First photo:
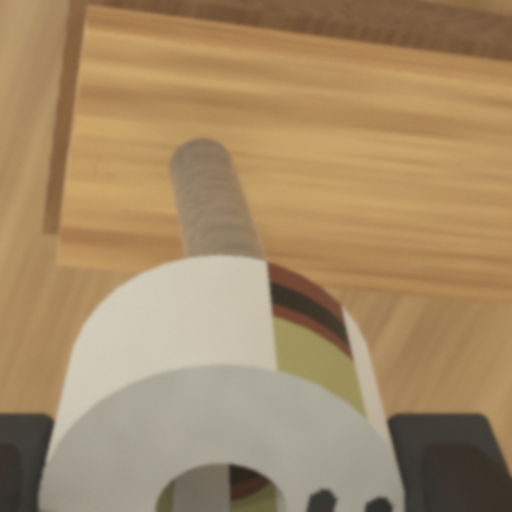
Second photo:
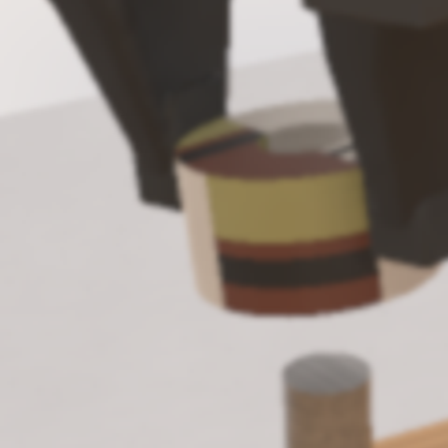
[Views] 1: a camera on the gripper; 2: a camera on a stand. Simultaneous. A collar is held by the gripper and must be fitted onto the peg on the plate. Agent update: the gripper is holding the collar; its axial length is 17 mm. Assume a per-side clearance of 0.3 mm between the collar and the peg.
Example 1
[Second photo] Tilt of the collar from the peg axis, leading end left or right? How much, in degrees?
right, 5 degrees
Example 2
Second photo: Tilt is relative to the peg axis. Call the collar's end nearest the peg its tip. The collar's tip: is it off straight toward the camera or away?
Toward, by 5°.
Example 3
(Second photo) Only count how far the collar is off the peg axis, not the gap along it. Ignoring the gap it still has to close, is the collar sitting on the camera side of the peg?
No
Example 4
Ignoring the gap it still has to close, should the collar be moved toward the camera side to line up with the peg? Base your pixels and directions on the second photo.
Yes
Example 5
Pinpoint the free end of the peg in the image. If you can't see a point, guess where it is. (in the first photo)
(253, 362)
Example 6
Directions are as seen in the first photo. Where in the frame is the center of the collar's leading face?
(220, 387)
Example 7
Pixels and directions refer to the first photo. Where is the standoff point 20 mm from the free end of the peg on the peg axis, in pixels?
(289, 495)
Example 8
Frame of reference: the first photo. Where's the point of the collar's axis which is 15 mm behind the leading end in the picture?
(221, 502)
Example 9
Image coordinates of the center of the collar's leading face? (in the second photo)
(321, 270)
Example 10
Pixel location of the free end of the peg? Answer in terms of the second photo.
(326, 372)
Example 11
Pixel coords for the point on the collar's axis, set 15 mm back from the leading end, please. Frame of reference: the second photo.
(306, 149)
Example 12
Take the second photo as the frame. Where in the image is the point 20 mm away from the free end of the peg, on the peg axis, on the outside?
(321, 216)
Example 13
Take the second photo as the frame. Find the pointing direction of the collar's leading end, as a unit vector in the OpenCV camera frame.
[0.07, 0.94, 0.34]
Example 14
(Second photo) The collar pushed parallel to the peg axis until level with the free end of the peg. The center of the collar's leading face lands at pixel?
(324, 345)
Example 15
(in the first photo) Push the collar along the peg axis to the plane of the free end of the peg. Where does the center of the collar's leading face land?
(208, 329)
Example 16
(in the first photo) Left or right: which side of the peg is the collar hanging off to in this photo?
left
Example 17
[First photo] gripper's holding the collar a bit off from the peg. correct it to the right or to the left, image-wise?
to the right
